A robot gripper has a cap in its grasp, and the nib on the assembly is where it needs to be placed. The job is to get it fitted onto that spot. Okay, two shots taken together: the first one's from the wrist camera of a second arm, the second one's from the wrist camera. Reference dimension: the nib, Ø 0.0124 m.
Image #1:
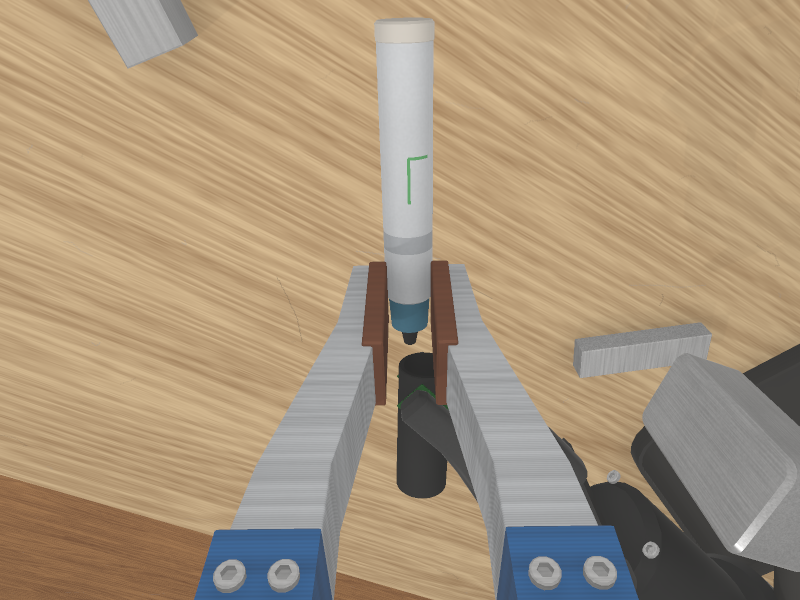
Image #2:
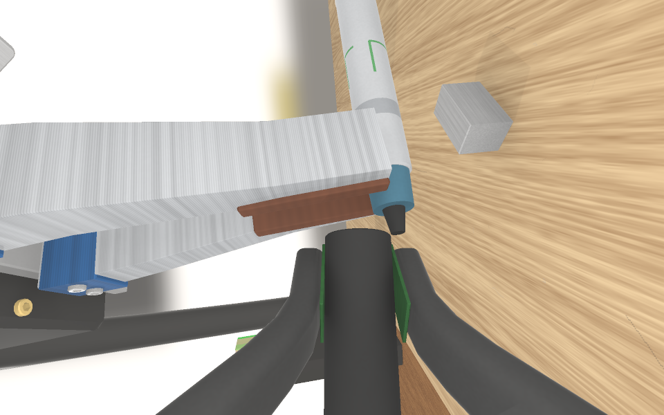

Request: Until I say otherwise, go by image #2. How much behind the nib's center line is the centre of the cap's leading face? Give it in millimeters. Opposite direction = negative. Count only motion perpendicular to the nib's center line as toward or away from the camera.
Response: -6.4
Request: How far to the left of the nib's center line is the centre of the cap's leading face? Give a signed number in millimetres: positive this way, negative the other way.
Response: +10.3
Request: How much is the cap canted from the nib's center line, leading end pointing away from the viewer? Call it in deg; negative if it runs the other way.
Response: -1
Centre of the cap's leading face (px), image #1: [425, 364]
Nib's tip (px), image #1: [410, 341]
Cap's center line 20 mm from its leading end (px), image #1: [423, 420]
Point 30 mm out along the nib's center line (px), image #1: [411, 415]
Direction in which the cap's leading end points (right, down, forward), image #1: [0.02, -0.92, -0.39]
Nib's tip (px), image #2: [398, 233]
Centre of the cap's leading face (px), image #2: [357, 236]
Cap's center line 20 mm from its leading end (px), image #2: [359, 320]
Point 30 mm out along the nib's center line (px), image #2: [420, 356]
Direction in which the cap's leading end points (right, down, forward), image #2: [0.00, -0.95, 0.32]
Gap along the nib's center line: 1.0 mm
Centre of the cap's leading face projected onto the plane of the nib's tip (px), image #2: [357, 232]
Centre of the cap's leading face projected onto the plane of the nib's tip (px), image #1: [425, 361]
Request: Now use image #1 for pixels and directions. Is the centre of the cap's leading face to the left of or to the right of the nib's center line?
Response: Right
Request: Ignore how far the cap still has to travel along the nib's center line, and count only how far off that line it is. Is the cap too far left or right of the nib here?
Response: right
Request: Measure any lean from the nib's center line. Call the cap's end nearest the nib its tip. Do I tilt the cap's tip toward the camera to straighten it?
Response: Yes.
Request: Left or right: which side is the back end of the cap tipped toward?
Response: Left
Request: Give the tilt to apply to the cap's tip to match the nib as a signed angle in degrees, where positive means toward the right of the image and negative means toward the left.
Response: -2°
